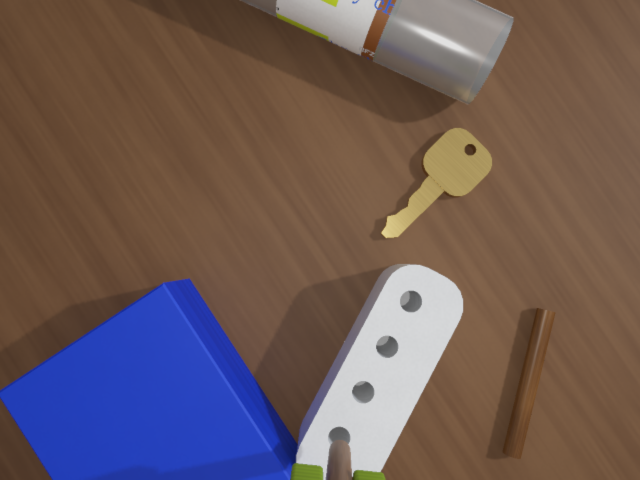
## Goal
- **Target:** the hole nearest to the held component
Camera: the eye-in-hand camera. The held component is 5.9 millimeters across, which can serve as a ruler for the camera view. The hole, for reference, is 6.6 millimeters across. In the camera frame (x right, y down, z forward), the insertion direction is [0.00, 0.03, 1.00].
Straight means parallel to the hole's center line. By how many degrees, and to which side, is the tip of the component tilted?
2° to the right
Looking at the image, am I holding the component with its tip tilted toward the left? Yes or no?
No
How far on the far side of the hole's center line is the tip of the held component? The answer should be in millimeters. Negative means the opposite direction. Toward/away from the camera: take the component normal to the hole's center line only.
0.0
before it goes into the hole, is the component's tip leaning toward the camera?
no
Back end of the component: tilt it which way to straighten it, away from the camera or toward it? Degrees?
Away from the camera, 8°
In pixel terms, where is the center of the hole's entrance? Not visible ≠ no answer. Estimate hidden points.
[339, 437]
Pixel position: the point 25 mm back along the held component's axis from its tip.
[339, 475]
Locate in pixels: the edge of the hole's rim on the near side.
[338, 426]
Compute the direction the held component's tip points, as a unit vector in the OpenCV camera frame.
[0.04, 0.16, 0.99]
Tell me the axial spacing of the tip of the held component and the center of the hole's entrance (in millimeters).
10.7 mm
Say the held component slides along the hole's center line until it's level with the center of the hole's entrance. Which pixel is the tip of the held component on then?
[338, 437]
